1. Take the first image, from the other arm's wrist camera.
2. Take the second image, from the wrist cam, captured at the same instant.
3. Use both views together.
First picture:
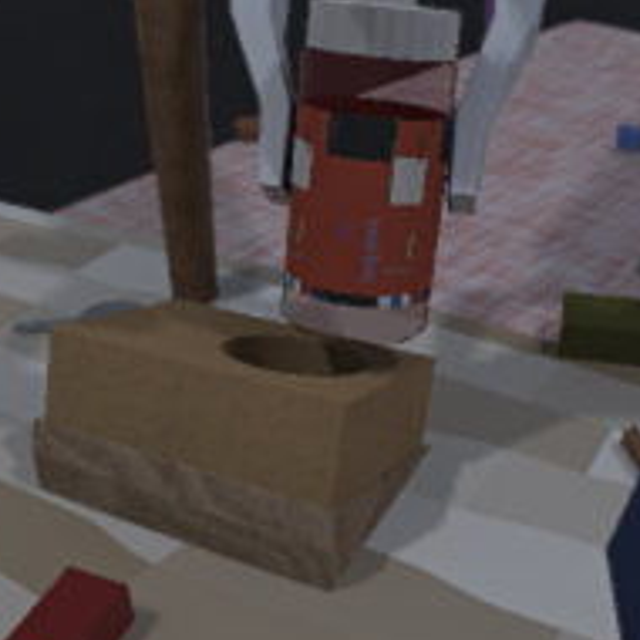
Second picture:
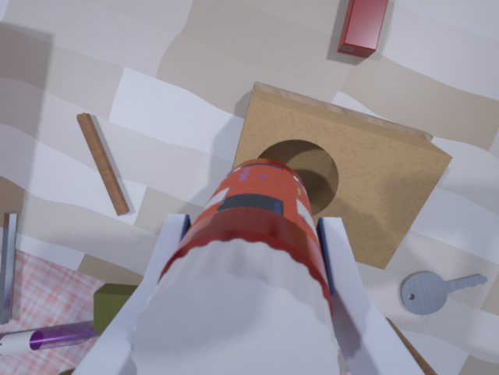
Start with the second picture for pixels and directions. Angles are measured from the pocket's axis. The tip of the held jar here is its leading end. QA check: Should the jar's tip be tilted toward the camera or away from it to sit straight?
The tip should be tilted 7° toward the camera.
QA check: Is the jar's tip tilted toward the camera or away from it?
The tip is tilted 7° away from the camera.
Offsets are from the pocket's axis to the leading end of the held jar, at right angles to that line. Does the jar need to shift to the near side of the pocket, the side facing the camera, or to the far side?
near
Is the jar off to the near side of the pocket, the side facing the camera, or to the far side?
far
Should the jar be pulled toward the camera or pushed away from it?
pulled
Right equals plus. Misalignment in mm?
-14 mm
